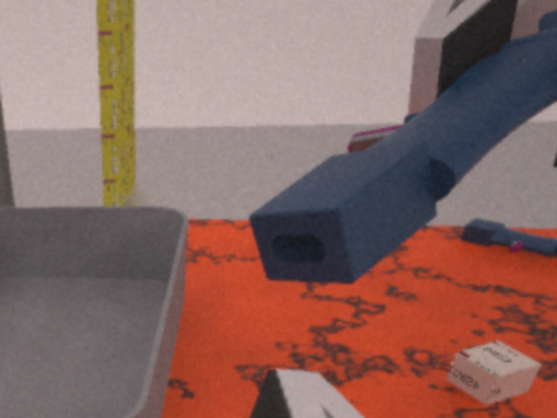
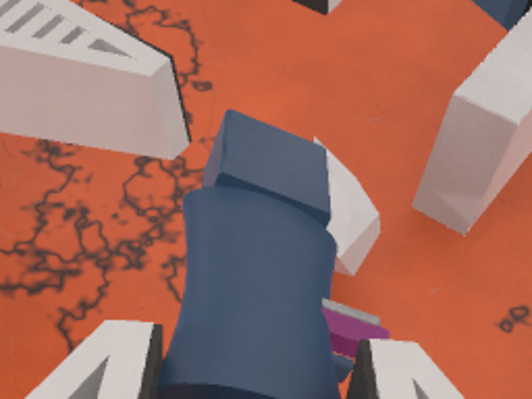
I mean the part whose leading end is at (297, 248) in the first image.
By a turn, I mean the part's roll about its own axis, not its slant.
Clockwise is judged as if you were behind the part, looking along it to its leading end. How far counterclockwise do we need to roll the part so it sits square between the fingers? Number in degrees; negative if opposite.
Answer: 17
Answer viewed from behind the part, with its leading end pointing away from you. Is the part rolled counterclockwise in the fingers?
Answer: No
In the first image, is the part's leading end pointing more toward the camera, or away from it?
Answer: Toward
